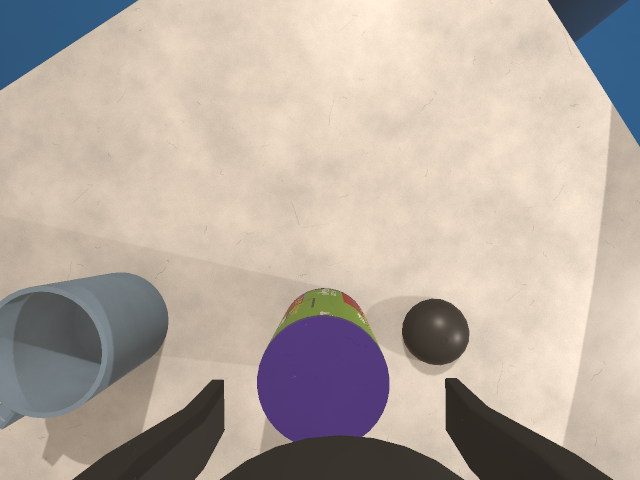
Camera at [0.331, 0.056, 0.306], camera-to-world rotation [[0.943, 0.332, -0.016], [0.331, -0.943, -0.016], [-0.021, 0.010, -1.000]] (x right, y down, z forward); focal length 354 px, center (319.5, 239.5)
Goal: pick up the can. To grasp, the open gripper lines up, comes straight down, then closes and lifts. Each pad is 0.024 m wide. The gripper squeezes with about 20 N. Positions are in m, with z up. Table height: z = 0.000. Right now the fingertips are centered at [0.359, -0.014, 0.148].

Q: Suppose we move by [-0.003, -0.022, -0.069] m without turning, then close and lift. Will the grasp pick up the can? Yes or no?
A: Yes

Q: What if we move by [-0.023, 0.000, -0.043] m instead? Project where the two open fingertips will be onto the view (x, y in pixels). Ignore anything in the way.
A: [207, 355] and [380, 354]

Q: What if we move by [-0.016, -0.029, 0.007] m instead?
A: [162, 462] and [392, 462]

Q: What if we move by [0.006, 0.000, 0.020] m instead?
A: [224, 435] and [477, 434]

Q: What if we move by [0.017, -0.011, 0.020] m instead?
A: [240, 470] and [493, 470]
